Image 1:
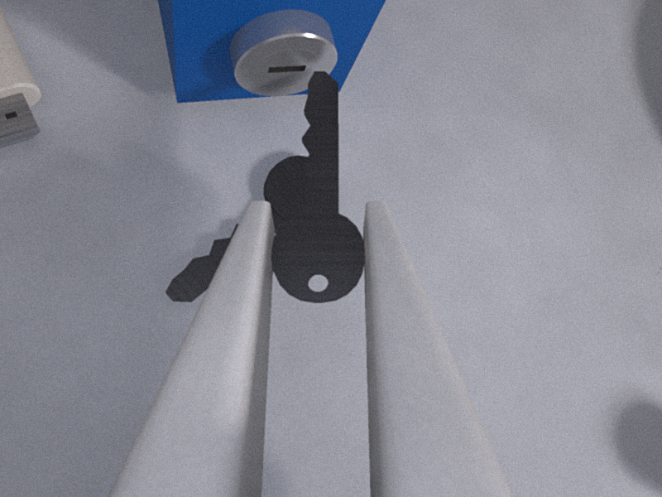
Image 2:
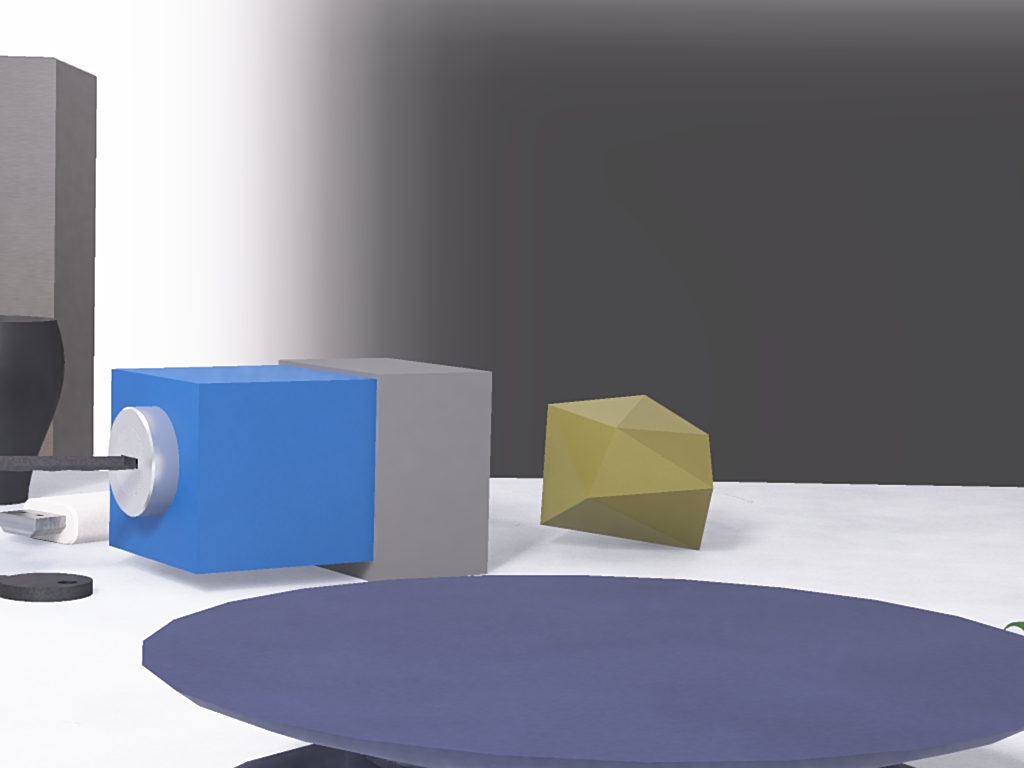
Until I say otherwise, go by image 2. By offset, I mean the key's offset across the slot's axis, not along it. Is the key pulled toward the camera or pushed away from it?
pulled

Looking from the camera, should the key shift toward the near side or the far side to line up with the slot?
Far side

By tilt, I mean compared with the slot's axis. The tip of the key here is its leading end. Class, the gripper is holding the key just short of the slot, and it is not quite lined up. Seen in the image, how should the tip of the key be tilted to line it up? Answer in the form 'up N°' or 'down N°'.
up 2°

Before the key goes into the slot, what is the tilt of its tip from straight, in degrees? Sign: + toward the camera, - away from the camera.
+14°

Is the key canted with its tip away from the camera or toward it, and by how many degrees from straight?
Tip toward the camera, 14°

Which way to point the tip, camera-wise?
Away from the camera.
